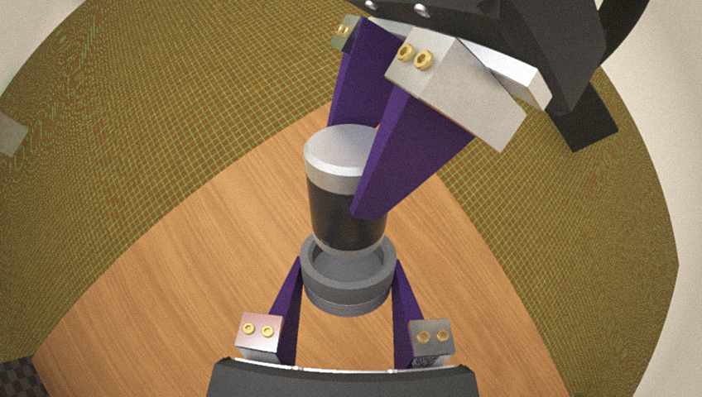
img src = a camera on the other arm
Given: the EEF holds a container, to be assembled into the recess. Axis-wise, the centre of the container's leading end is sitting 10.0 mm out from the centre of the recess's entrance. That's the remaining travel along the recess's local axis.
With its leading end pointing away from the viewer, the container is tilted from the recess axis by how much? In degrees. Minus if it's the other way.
+12
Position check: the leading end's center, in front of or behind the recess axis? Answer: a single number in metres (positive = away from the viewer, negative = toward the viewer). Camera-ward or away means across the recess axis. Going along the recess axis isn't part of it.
+0.0048
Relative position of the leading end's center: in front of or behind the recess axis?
Behind
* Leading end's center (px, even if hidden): (348, 231)
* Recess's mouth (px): (348, 251)
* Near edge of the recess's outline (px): (347, 279)
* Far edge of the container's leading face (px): (349, 209)
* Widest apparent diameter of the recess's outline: 73 px
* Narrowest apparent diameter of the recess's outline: 49 px
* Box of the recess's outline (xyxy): [311, 229, 384, 278]
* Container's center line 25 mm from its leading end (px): (349, 194)
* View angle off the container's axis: 40°
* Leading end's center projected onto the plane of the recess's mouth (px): (348, 245)
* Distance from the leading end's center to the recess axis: 0.0048 m
